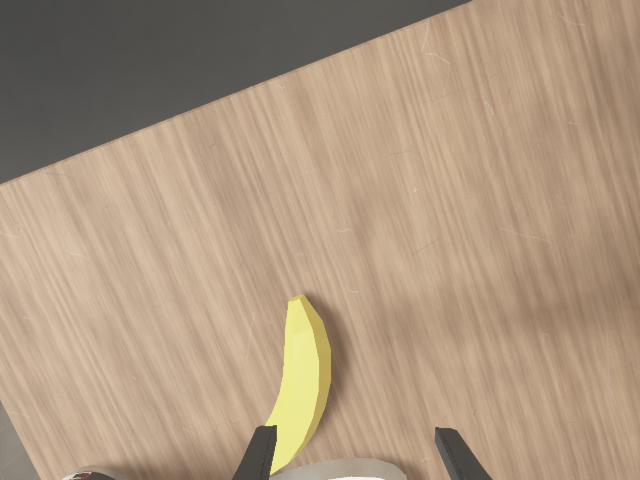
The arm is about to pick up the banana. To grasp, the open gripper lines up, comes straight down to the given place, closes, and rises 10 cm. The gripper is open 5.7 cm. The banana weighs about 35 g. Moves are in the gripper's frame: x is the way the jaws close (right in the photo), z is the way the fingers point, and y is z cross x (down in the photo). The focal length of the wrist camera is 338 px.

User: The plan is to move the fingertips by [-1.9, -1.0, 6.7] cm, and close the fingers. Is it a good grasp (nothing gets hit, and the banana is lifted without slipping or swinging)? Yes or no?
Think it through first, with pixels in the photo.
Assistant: Open fingertips: [260, 331] and [363, 332]
Their height above the table: 0.5 cm
Way in: clear.
The fingers overlap it by 1.6 cm from their tips.
Width at the pads: 2.2 cm
Once gripped, the pads press on it about 10° from head-on.
Weight: about 35 g
Center of mass: [295, 397], 3.6 cm horizontally from the middle of where it's gripped
The pads can hold that.
Answer: Yes

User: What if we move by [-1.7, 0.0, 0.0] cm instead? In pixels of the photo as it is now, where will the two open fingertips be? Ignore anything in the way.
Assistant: [231, 431] and [387, 433]

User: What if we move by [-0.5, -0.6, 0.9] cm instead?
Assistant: [266, 401] and [414, 402]
